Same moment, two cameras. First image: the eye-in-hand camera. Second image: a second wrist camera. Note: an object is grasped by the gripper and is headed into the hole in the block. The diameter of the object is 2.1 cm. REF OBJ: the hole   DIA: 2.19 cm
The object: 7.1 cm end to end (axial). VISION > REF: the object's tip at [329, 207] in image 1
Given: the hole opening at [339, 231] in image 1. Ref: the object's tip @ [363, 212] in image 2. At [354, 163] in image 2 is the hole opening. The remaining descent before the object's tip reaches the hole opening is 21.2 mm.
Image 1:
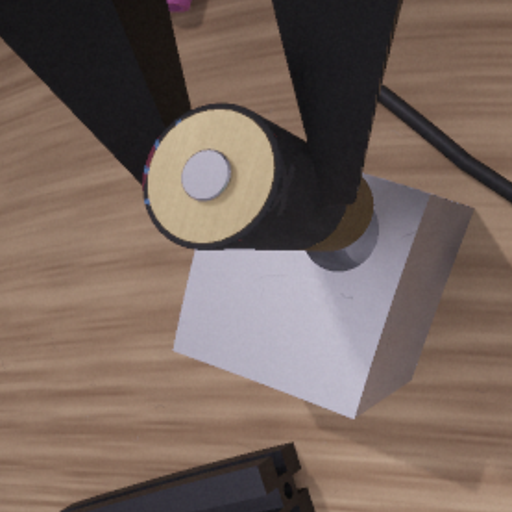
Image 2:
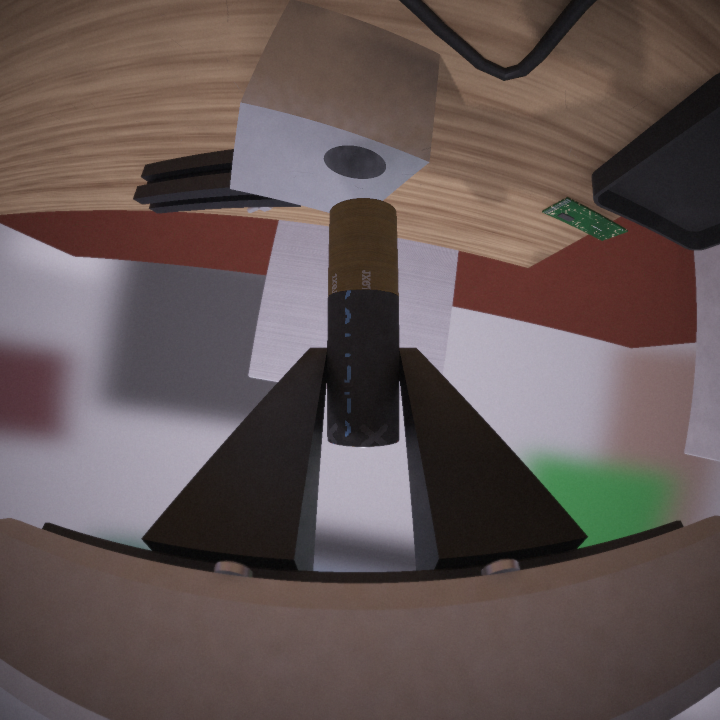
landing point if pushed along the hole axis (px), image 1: [361, 211]
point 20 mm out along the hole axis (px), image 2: [344, 212]
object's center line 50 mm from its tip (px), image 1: [256, 187]
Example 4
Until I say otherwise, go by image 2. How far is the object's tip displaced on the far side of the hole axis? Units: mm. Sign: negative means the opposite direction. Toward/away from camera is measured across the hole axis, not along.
-5.4
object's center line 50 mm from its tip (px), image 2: [363, 372]
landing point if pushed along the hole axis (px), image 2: [372, 158]
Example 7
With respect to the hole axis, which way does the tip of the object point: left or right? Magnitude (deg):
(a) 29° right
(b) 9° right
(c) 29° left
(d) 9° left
d
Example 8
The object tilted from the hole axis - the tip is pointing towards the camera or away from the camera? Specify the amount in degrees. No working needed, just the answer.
away, 2°
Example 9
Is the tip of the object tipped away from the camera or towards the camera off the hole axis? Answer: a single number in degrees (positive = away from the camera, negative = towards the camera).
2
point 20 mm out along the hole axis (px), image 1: [307, 230]
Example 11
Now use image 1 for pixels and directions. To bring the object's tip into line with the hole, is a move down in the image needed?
yes
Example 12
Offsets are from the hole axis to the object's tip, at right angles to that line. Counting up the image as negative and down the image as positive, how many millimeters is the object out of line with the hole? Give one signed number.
-5.8 mm
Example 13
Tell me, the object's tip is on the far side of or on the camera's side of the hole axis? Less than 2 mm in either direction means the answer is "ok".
camera's side
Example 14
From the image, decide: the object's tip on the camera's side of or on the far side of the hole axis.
camera's side
